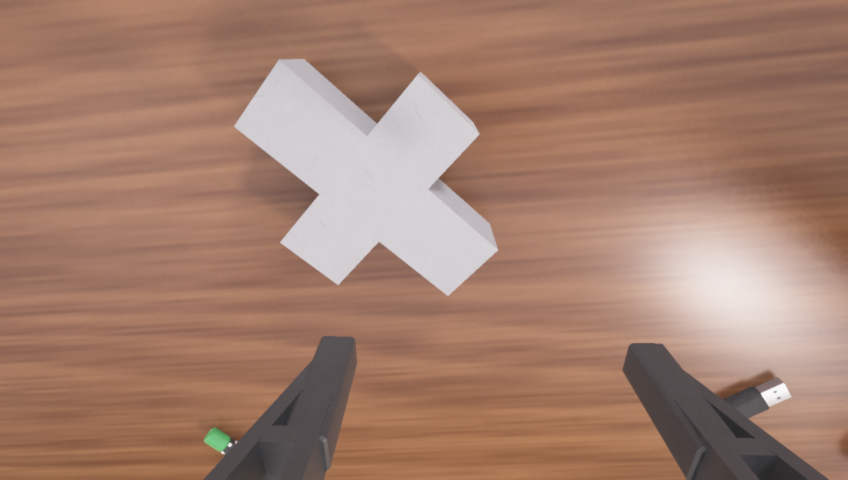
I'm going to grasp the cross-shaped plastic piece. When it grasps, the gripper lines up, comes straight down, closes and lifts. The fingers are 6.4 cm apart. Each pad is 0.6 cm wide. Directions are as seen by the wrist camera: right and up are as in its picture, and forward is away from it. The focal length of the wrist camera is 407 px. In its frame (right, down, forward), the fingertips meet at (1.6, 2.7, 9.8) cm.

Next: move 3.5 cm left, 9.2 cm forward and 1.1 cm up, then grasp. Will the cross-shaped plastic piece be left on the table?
Yes

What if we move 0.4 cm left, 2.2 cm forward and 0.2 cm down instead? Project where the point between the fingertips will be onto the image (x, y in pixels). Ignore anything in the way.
(462, 339)

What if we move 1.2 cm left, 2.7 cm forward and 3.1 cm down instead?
(434, 429)

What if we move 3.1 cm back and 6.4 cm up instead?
(520, 14)

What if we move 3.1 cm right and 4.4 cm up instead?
(619, 171)
